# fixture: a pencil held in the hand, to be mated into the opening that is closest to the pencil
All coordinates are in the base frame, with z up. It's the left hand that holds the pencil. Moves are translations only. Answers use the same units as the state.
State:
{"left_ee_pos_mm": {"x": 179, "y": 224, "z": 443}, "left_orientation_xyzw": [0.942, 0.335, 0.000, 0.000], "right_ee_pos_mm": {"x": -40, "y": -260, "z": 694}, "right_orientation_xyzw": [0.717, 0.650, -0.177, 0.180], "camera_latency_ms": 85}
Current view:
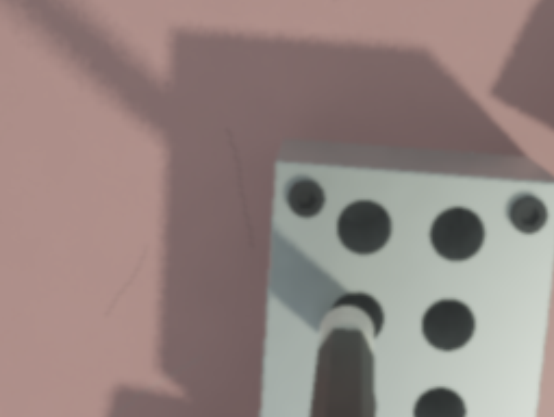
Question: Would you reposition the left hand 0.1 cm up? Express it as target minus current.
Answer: {"x": 0, "y": 0, "z": 1}
